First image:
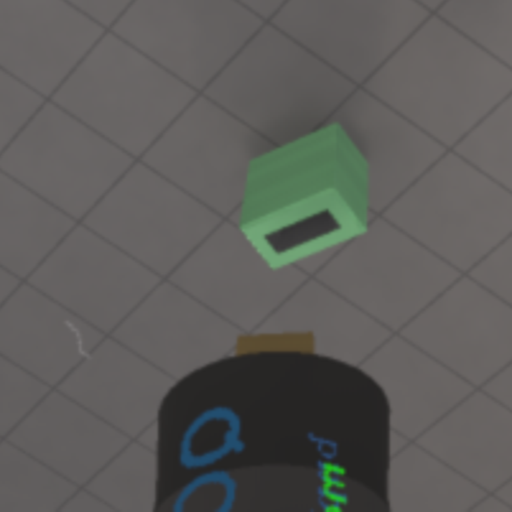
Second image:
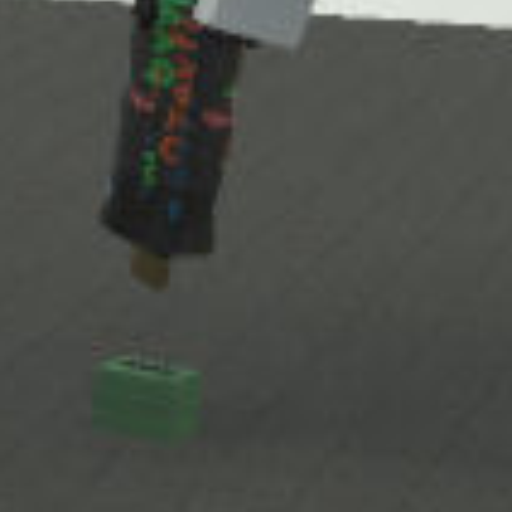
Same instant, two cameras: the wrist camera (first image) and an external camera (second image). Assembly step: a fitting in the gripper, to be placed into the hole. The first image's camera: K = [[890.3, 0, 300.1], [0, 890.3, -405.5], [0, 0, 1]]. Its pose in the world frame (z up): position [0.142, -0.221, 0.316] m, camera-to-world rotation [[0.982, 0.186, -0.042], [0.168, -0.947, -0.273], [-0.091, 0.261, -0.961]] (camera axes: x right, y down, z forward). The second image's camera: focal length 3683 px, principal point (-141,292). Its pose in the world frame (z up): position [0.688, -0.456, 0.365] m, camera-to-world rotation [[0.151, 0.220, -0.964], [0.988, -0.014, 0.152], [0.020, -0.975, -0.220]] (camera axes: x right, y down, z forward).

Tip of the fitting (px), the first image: (276,341)
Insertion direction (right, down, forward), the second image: [-0.02, 0.98, 0.22]
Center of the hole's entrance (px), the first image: (302,231)
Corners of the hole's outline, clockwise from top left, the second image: (116,364), (128,360), (180,371), (168,375)
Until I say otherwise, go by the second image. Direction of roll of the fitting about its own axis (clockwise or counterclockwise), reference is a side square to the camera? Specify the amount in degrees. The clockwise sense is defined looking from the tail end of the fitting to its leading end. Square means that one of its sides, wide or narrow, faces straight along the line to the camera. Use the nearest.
Unclear from this view: probably between 17 degrees counterclockwise and 58 degrees counterclockwise. A closer look or another angle would help.
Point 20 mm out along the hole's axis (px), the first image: (285,415)
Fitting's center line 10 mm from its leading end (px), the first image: (273,441)
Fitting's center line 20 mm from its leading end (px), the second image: (169,154)
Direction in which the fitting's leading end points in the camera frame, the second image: [-0.14, 0.95, 0.27]
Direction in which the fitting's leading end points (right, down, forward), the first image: [0.00, -0.17, 0.99]
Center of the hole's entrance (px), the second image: (148,367)
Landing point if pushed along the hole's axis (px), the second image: (144,365)
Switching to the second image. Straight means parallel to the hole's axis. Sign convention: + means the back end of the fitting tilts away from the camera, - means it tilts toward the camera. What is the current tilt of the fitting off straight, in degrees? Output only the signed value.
-3
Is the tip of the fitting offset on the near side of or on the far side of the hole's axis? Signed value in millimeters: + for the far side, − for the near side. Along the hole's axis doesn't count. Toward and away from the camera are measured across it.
1.7
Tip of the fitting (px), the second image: (147,281)
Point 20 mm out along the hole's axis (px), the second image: (153,239)
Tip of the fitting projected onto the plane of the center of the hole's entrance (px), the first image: (288,229)
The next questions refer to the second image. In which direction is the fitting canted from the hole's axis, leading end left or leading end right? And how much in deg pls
Left, 7 degrees
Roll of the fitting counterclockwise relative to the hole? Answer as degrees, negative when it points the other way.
-29
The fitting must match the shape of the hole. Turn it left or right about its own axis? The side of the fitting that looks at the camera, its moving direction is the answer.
Right
